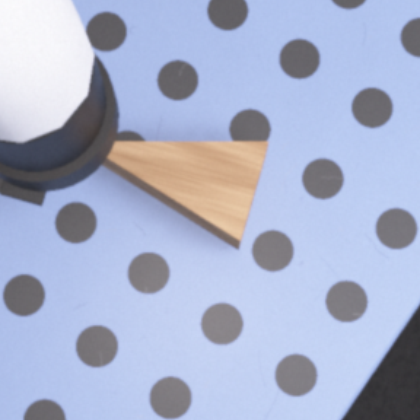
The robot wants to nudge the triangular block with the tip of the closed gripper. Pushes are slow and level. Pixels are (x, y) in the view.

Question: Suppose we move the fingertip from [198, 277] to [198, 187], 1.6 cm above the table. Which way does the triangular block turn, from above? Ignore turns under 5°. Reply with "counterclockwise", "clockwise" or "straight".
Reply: counterclockwise
